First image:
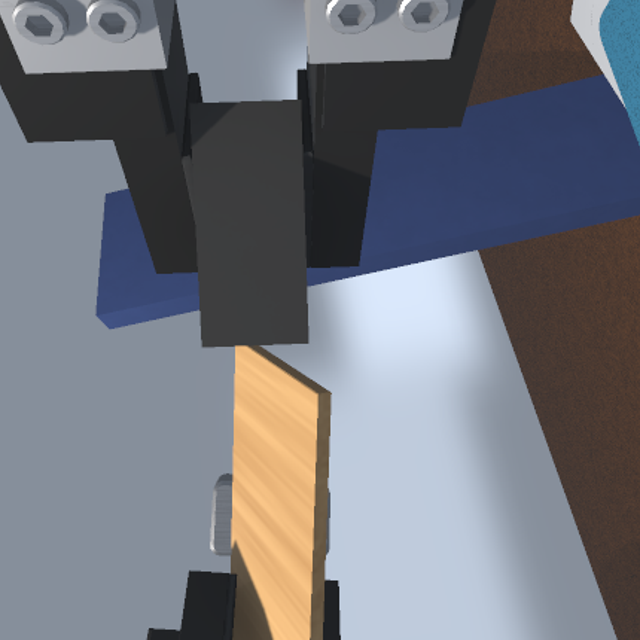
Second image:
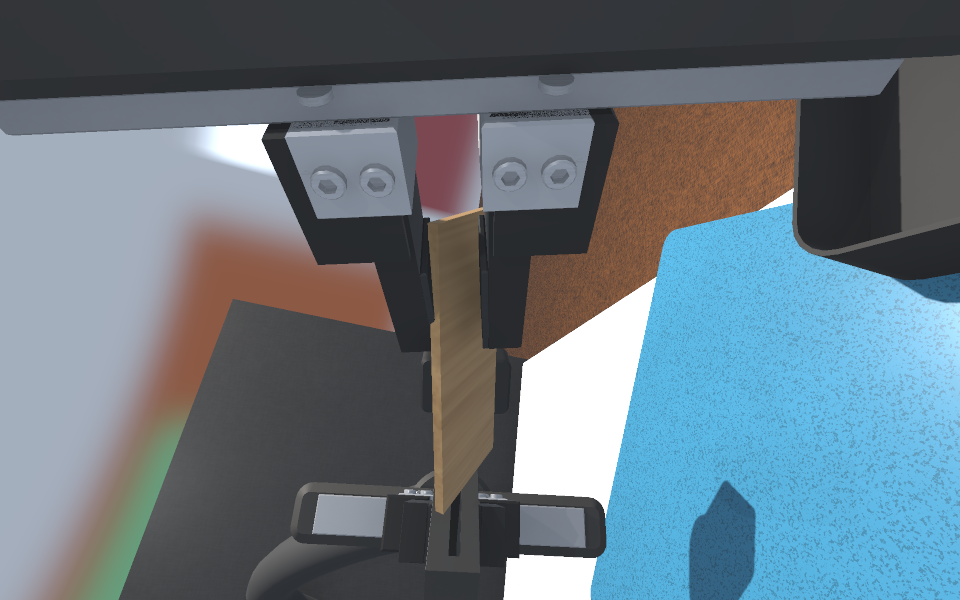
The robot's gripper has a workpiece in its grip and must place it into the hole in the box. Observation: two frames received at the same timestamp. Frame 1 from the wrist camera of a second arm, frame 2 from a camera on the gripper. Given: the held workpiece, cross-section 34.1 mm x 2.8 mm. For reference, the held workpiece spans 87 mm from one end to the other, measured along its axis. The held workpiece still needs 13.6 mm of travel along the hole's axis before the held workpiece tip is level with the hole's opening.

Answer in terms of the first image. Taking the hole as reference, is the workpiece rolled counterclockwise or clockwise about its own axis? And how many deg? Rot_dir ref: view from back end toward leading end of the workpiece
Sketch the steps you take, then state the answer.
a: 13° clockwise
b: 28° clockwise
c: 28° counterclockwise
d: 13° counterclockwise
Across its leading end, its midline runs from (272, 363) to (284, 361)
Matched to the hole, that would run from (271, 361) to (285, 362)
So it's rolled about 28° clockwise
Answer: b
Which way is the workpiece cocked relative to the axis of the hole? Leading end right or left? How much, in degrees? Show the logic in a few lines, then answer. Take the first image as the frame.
Leading end at (278, 362)
50 mm back along its center line: (271, 598)
If it were straight, that would be at (287, 597)
The difference has a component of 15.4 px left
At about 4.87 px/mm, that's 15.4 / 4.87 = 3.2 mm
Its back end leans asin(3.2 / 50) = 4° that way, so its leading end points right
Answer: Right, 4°
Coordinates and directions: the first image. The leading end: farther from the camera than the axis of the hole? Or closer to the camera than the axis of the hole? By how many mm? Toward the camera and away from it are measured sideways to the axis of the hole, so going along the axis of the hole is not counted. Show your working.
The first image: leading end at (278, 362), hole at (261, 294)
The second image: leading end at (466, 476), hole at (456, 509)
Let g be the gap along the axis, d the offset away from the first image's camera, and s the offset to the right in the first image
s ≈ 2.7 mm
In the first image it looks 13.4 mm out along the axis: 0.97 g - 0.24 d = 13.4
In the second image it looks 10.1 mm out along the axis: 0.69 g - 0.72 d + 0.01 s = 10.1
Solving: g = 13.6 mm, d = -1.0 mm
Answer: Closer, 1.0 mm
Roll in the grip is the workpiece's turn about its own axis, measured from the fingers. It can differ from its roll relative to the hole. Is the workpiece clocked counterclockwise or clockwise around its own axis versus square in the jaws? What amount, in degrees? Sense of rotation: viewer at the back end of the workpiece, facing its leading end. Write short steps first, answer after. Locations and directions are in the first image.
Across its leading end, its midline runs from (272, 363) to (284, 361)
Square in the fingers, that would run from (271, 361) to (285, 362)
So it's rolled about 29° clockwise
Answer: Clockwise, 29°
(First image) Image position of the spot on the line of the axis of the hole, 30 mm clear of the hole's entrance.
(267, 439)
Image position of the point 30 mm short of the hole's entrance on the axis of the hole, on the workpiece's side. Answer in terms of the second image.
(461, 437)
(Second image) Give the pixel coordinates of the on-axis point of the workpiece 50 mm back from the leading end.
(467, 339)
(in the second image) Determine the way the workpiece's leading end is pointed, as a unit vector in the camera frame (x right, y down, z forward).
[-0.01, 0.93, 0.36]
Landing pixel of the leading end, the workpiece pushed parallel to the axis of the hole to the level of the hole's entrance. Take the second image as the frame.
(464, 508)
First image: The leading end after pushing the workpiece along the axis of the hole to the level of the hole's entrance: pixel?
(275, 294)
